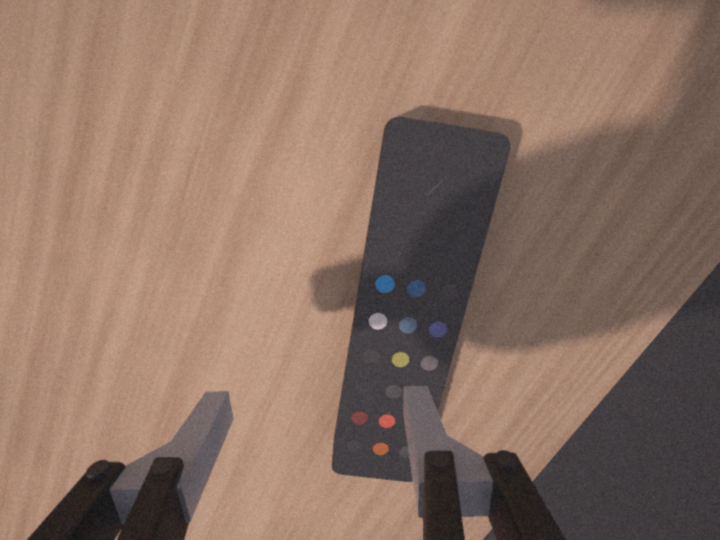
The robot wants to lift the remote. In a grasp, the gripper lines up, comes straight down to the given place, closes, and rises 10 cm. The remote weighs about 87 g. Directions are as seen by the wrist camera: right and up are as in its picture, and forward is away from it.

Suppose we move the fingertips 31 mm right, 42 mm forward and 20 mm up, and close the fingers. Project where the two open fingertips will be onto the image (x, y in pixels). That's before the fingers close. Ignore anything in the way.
(337, 323) and (466, 319)

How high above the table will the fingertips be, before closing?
9 mm

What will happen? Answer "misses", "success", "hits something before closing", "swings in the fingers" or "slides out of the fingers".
success

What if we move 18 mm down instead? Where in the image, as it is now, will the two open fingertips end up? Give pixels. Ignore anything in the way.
(231, 462) and (403, 458)

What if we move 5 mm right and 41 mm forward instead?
(274, 371) and (403, 368)

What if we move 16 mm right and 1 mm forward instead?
(283, 404) and (454, 399)
